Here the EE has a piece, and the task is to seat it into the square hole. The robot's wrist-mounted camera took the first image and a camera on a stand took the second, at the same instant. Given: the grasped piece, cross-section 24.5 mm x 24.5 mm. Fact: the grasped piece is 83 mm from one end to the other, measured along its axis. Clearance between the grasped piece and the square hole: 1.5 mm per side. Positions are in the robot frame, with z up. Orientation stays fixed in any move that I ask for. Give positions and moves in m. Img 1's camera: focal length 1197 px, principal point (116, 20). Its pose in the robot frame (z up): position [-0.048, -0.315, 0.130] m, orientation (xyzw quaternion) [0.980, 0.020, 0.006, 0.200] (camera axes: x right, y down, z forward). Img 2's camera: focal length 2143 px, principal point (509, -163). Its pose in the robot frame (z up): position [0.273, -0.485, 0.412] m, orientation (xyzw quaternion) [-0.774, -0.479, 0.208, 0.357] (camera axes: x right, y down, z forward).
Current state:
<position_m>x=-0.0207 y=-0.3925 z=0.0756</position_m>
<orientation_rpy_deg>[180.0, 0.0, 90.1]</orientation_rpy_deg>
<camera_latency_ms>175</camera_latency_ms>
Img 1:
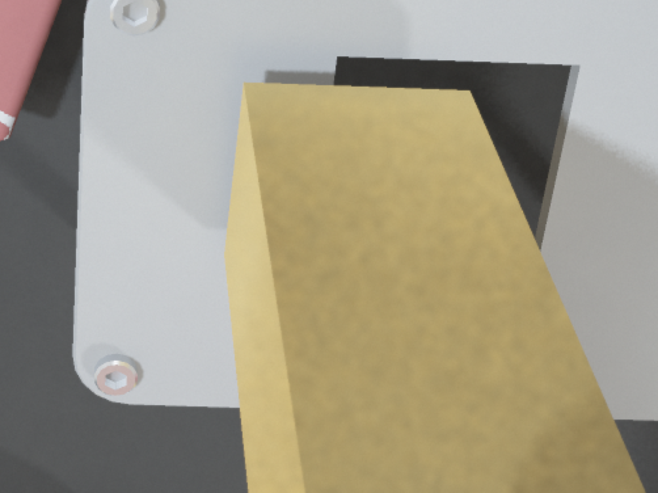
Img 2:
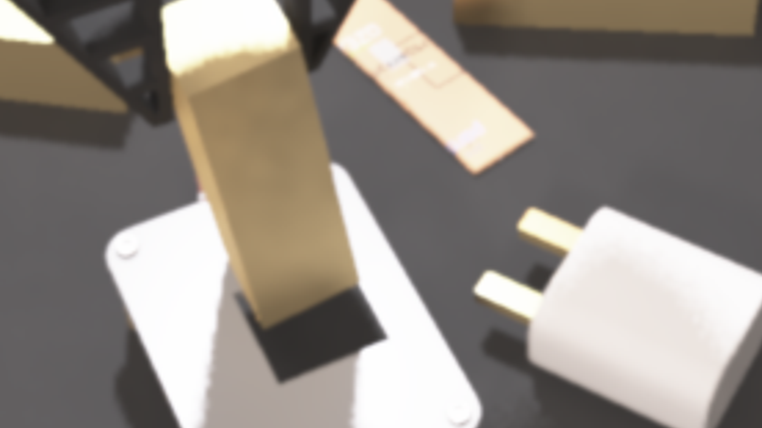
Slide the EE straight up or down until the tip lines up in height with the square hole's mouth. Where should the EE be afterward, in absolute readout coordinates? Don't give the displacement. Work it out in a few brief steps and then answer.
Now at x=-0.0207 y=-0.3925 z=0.0756
Move by x=0.0000 y=0.0000 z=-0.0037
x: -0.0207 + 0.0000 = -0.0207
y: -0.3925 + 0.0000 = -0.3925
z: 0.0756 - 0.0037 = 0.0719
Final answer: x=-0.0207 y=-0.3925 z=0.0719
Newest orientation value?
[180.0, 0.0, 90.1]
